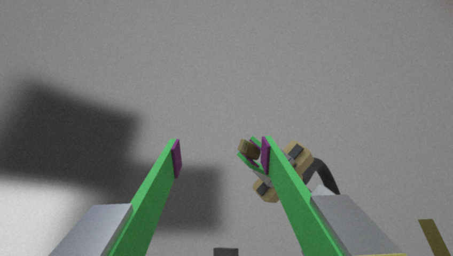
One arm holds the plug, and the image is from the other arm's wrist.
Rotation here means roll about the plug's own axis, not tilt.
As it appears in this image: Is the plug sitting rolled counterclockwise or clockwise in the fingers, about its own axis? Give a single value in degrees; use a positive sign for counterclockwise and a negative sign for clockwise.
25
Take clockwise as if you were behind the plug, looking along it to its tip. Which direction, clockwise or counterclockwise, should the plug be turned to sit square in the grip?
counterclockwise
